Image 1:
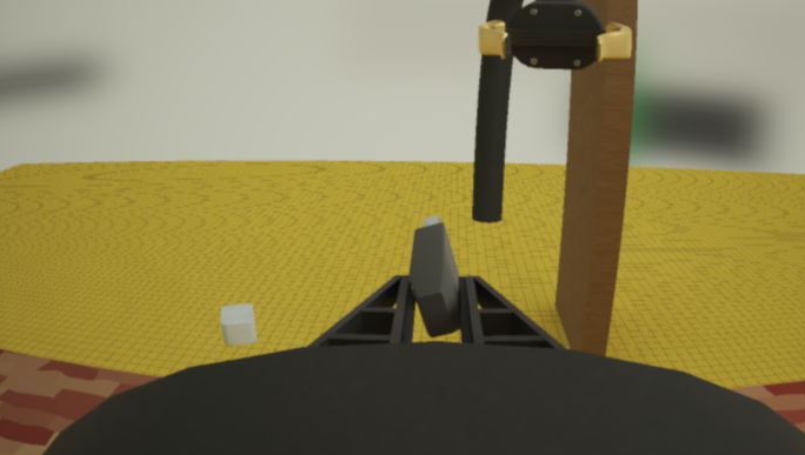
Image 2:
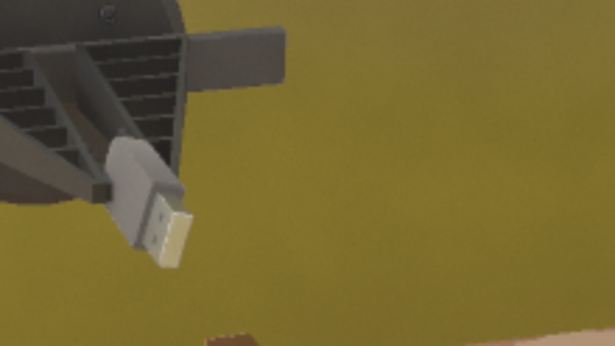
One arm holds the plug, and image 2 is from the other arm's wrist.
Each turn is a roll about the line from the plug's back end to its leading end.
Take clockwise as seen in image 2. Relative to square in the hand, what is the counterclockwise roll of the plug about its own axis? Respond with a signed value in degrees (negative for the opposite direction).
-16
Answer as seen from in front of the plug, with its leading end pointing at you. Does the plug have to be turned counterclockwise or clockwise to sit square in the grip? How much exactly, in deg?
Counterclockwise, 16°
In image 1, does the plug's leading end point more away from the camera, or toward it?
Away
